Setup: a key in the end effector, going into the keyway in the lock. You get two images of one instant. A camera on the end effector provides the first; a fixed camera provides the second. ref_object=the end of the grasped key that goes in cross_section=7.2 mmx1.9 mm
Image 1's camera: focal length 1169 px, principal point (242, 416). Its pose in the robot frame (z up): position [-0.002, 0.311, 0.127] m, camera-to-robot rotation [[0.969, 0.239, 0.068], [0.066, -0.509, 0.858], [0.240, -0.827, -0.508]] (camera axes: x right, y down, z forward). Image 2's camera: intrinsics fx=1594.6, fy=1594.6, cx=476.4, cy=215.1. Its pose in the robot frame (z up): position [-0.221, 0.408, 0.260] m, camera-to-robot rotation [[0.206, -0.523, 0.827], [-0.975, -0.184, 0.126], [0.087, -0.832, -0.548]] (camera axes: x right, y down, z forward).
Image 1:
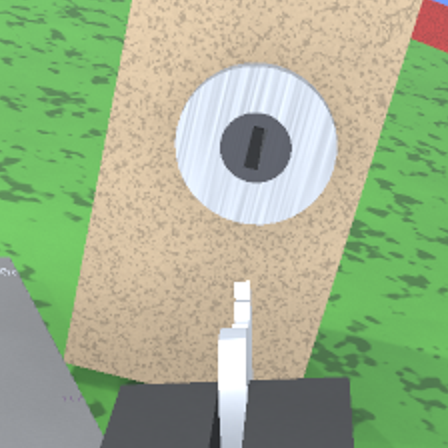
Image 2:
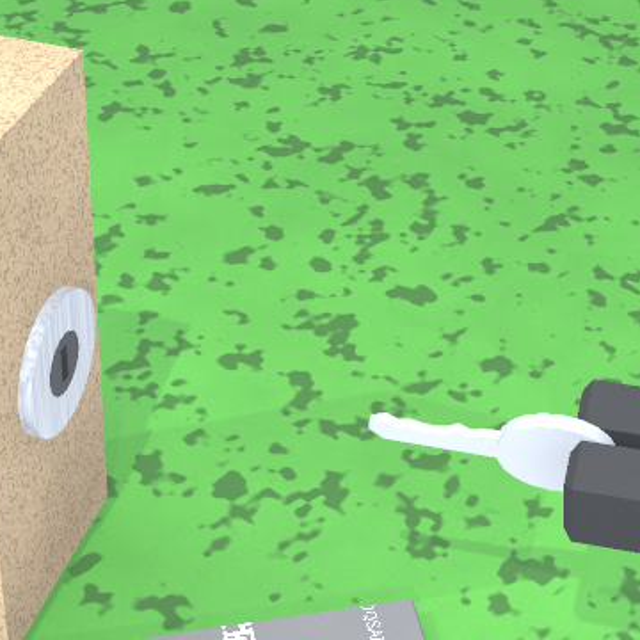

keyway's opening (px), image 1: (255, 148)
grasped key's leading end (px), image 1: (243, 291)
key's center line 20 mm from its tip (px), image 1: (241, 360)
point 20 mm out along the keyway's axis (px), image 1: (249, 185)
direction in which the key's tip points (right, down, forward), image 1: [0.01, -0.52, 0.85]
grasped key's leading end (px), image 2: (370, 421)
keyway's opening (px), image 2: (64, 363)
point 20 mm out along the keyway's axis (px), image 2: (162, 383)
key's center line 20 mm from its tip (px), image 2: (473, 439)
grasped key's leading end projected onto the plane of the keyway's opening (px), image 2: (68, 359)
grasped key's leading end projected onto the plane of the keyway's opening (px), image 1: (265, 152)

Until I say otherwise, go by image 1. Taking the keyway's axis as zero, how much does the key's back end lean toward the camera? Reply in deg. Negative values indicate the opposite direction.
-0.2

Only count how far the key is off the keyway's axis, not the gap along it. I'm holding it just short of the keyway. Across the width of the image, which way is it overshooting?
To the right.

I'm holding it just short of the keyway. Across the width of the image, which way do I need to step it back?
To the left.

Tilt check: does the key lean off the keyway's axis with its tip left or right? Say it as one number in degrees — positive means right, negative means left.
-3.0

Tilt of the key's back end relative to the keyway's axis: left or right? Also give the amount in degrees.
3.0° right

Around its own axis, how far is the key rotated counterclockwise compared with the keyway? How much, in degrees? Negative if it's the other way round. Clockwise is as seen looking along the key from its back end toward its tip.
17.9
